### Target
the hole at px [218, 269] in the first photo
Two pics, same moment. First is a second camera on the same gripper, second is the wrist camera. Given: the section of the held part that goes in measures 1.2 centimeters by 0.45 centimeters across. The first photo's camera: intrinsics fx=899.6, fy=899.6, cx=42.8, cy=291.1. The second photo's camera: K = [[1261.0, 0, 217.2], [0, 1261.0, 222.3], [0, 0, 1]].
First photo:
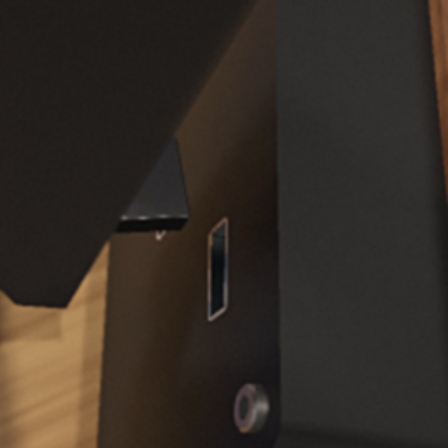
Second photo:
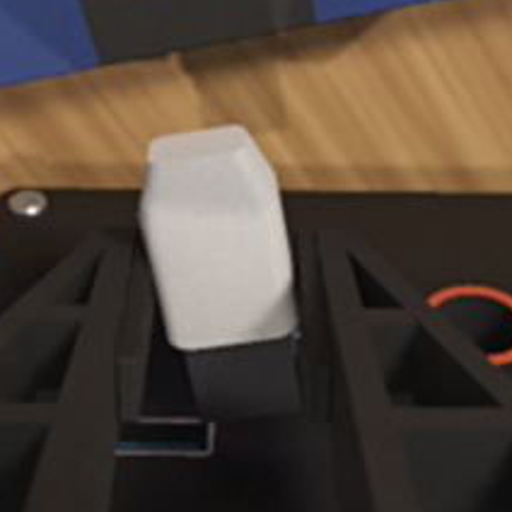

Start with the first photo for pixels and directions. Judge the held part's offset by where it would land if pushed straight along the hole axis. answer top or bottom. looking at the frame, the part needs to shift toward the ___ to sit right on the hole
bottom
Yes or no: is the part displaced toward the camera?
No
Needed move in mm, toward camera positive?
4.6 mm
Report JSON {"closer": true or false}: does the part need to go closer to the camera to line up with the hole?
{"closer": true}
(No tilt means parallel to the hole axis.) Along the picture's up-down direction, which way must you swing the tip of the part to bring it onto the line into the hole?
Downward
